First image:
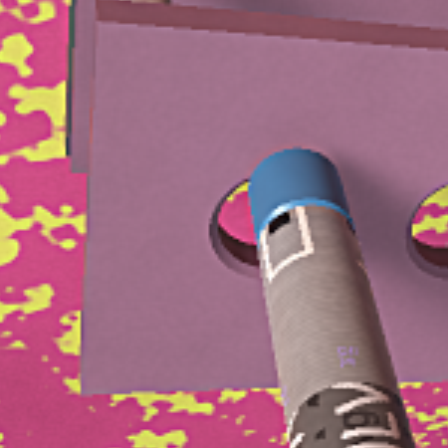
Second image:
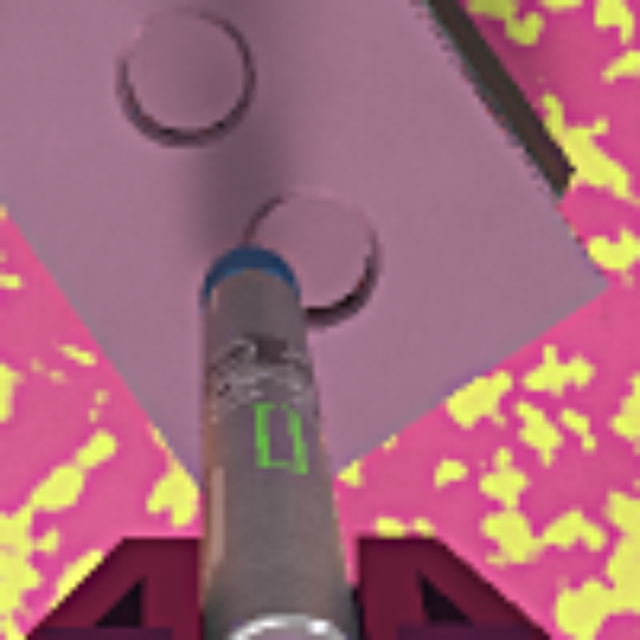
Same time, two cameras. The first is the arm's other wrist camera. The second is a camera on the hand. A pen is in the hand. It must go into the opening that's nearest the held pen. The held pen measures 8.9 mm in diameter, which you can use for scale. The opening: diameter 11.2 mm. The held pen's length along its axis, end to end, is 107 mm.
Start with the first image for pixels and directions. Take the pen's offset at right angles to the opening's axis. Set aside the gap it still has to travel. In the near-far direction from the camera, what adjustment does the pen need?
Move it farther from the camera.
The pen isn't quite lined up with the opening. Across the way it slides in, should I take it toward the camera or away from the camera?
away
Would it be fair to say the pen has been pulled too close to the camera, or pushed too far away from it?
pulled
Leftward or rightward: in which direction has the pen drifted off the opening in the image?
Rightward
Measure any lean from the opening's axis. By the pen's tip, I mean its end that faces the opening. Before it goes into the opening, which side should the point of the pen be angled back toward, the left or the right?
It should be angled back toward the left.
